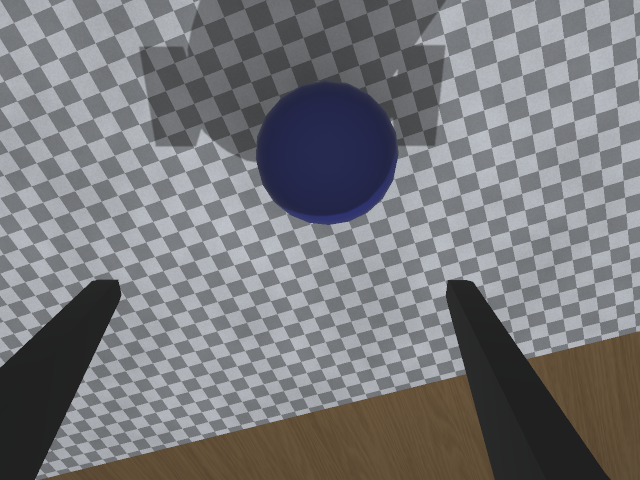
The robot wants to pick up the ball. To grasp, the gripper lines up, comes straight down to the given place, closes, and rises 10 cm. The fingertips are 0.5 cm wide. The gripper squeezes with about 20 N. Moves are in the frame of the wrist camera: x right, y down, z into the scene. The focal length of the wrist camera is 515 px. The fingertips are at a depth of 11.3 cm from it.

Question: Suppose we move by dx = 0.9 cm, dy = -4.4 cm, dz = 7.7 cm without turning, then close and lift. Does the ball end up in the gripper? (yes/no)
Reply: yes

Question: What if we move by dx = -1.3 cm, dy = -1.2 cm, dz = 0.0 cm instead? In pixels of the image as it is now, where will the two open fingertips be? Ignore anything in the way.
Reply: [61, 233] and [387, 233]

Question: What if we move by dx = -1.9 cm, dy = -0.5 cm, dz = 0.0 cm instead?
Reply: [35, 266] and [360, 266]
